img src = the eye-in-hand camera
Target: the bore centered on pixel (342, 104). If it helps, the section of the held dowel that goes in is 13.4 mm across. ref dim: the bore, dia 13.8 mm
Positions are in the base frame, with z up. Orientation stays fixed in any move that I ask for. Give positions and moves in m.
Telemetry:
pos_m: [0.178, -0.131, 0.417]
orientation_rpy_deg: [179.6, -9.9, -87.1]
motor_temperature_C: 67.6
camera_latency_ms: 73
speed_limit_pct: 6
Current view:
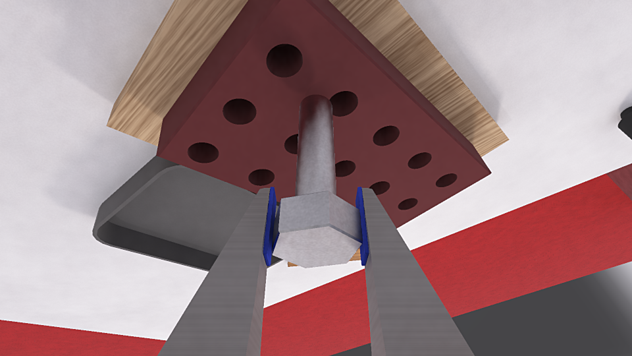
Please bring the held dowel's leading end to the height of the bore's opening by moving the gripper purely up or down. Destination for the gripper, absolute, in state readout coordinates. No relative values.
[0.178, -0.131, 0.412]
